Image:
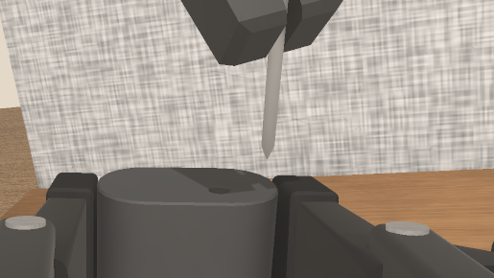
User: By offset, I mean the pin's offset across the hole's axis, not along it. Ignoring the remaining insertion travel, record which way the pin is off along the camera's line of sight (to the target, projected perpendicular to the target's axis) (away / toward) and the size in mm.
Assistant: Away, 4.1 mm

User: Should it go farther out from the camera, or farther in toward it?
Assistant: Farther in toward the camera, 4.1 mm.

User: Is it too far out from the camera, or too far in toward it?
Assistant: Too far out from the camera, 4.1 mm.

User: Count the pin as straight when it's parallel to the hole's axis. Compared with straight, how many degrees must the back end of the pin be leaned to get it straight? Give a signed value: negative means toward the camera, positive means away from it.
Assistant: +31°

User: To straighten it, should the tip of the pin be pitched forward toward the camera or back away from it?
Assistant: The tip should be pitched forward toward the camera.

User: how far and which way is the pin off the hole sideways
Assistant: 7.3 mm right

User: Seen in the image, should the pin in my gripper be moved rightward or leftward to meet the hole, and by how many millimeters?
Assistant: Leftward, 7.3 mm

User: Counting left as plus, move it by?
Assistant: 7.3 mm
